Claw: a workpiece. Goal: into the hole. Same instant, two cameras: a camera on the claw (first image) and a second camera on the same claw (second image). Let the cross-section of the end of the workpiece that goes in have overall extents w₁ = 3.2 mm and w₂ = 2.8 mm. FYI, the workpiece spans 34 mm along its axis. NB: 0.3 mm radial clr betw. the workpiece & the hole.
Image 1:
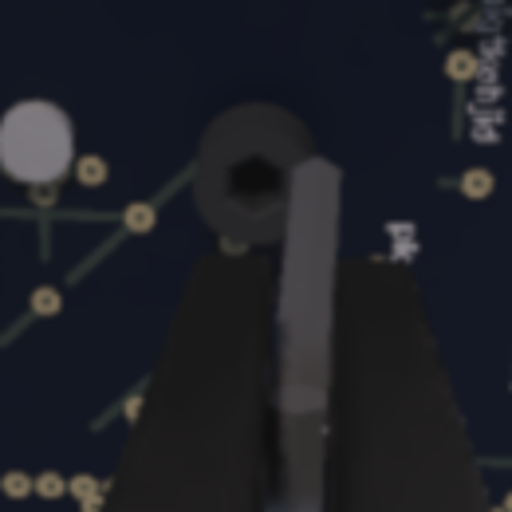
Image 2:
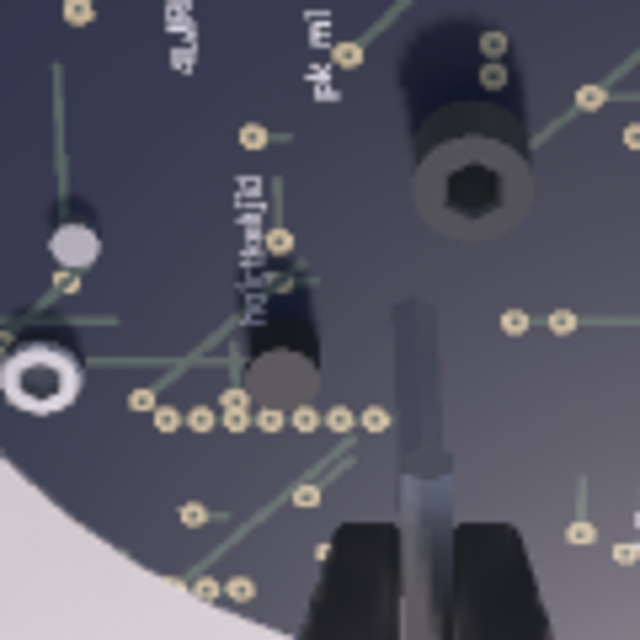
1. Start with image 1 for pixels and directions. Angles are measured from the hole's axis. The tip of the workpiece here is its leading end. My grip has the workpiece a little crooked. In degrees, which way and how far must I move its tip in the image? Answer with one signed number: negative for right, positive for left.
2°
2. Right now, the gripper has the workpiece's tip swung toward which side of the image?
Right
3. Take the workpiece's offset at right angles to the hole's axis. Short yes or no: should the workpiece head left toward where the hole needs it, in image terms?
Yes
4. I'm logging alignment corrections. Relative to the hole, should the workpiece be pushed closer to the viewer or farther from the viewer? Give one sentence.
It should be pushed farther from the viewer.
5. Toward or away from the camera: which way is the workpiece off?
Toward the camera
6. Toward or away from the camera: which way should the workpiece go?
Away from the camera
